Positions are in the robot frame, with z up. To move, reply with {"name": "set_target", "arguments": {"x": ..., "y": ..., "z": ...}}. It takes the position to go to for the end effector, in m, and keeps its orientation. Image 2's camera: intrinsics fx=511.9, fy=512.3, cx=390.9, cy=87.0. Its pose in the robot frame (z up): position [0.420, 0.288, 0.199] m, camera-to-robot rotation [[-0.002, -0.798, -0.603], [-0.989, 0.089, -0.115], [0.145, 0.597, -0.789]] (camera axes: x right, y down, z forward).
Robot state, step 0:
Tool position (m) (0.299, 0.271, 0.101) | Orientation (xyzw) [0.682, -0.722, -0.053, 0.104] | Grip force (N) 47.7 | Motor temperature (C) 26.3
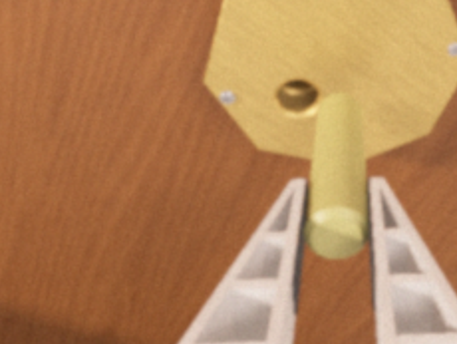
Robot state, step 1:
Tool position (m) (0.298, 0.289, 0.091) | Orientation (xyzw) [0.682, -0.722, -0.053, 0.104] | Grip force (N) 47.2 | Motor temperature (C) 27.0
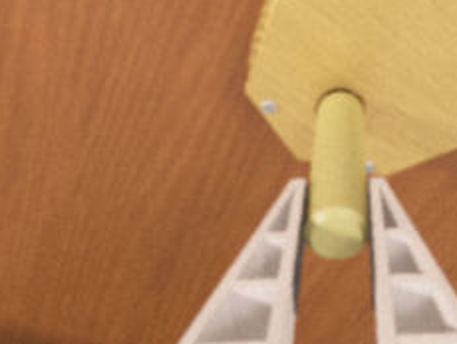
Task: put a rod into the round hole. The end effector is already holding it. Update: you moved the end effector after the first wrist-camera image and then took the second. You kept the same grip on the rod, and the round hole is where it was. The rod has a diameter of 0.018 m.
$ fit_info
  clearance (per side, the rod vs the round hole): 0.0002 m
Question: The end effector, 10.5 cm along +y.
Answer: {"name": "set_target", "arguments": {"x": 0.298, "y": 0.394, "z": 0.091}}
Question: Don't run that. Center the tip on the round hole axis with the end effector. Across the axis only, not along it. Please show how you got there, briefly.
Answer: Now at (0.298, 0.289, 0.091)
Move by (-0.001, 0.000, 0.000)
x: 0.298 - 0.001 = 0.297
y: 0.289 + 0.000 = 0.289
z: 0.091 + 0.000 = 0.091
So: {"name": "set_target", "arguments": {"x": 0.297, "y": 0.289, "z": 0.091}}
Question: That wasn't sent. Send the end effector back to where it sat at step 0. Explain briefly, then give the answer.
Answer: Now at (0.298, 0.289, 0.091)
Move by (0.001, -0.018, 0.010)
x: 0.298 + 0.001 = 0.299
y: 0.289 - 0.018 = 0.271
z: 0.091 + 0.010 = 0.101
So: {"name": "set_target", "arguments": {"x": 0.299, "y": 0.271, "z": 0.101}}
